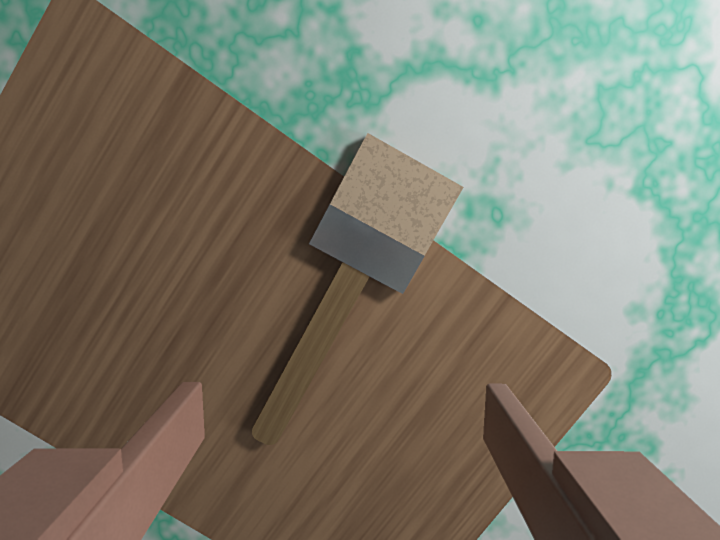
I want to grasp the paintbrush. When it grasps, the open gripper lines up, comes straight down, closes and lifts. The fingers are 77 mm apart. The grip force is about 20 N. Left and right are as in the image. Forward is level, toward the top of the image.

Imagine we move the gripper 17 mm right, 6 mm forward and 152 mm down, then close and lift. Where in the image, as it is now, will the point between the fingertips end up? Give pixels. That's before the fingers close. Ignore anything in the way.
[379, 280]

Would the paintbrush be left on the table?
No

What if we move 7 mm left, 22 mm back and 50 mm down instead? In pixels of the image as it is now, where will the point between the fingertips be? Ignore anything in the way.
[330, 402]

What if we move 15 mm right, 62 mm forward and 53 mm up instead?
[439, 170]

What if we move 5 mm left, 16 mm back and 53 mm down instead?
[335, 384]

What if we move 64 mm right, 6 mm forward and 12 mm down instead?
[559, 373]

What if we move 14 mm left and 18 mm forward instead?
[291, 348]

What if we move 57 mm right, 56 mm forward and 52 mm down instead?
[503, 202]

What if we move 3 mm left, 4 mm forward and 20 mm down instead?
[337, 370]

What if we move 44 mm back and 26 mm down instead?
[347, 492]
